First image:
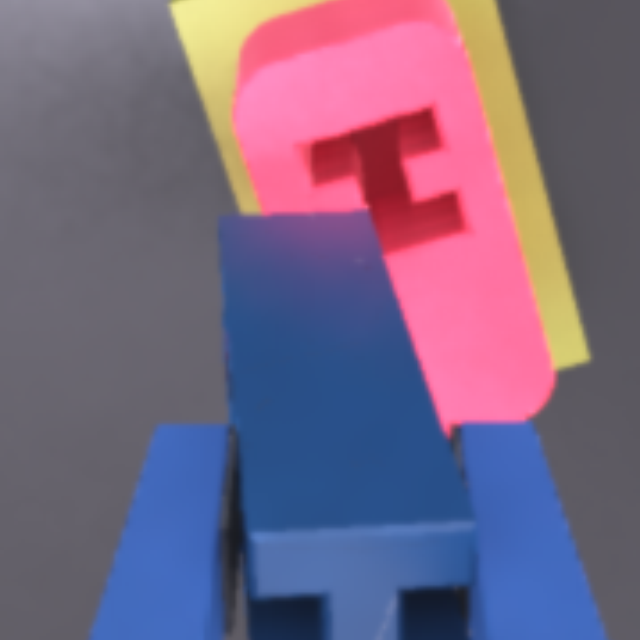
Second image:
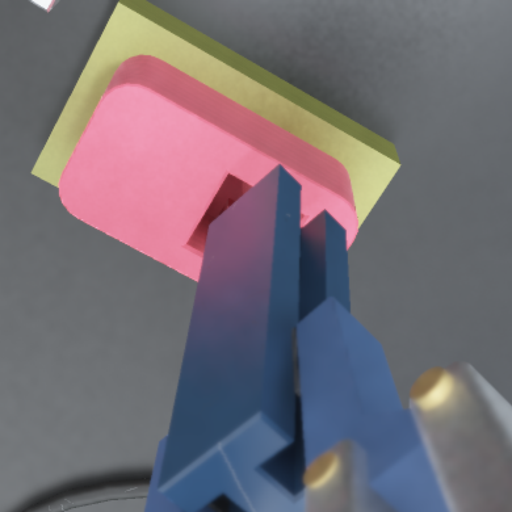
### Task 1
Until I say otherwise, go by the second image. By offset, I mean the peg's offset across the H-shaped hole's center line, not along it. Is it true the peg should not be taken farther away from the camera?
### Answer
No

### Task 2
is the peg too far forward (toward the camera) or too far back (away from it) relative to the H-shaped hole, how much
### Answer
too far forward, 11.4 mm

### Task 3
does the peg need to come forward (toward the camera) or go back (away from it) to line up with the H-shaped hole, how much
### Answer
back, 11.4 mm

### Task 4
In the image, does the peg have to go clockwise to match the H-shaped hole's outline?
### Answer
No.

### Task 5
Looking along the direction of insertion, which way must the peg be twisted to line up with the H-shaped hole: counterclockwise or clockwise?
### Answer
counterclockwise

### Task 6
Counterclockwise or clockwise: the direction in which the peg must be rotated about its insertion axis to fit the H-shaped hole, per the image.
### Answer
counterclockwise

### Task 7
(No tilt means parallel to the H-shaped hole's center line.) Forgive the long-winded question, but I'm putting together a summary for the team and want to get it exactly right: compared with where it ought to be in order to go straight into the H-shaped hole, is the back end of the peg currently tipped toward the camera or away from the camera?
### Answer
Away

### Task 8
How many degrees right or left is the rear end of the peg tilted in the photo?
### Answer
1.8° left.

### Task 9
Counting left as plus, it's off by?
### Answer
-6.8 mm

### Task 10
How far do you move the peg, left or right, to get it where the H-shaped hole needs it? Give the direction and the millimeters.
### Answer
6.8 mm left
